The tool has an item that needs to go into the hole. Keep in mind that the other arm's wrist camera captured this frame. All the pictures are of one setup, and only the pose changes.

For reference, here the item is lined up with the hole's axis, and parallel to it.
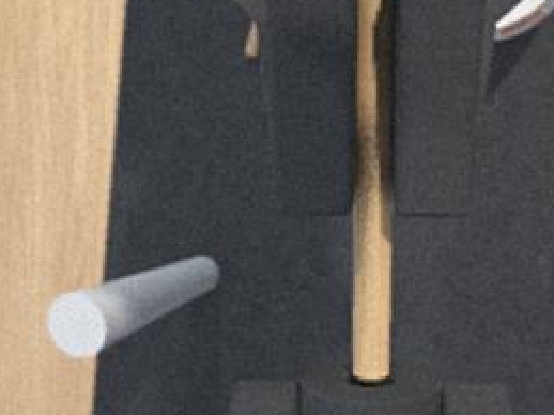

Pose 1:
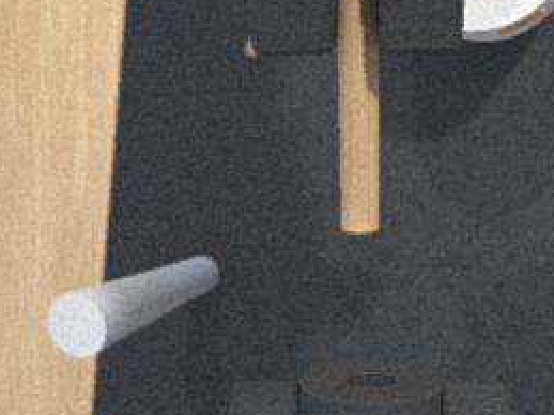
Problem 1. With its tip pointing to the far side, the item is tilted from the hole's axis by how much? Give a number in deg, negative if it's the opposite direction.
9
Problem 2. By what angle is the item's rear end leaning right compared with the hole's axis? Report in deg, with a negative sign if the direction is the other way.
-1
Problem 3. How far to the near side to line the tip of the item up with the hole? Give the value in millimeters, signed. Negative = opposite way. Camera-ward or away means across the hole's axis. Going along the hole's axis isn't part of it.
0.1
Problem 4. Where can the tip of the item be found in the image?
[360, 232]
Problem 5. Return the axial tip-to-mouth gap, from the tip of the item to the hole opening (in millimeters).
18.9 mm

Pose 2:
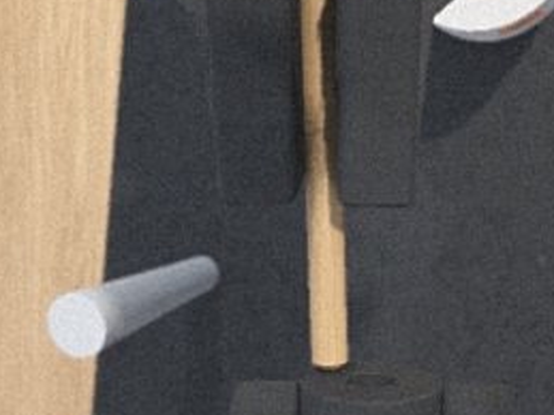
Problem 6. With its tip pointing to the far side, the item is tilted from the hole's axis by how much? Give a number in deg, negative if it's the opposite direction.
0
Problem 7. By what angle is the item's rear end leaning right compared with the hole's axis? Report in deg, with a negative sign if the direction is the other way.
-2
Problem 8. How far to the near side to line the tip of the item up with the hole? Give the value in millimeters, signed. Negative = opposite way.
2.4
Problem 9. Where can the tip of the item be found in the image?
[330, 365]
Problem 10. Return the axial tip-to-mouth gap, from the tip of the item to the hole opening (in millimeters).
1.1 mm
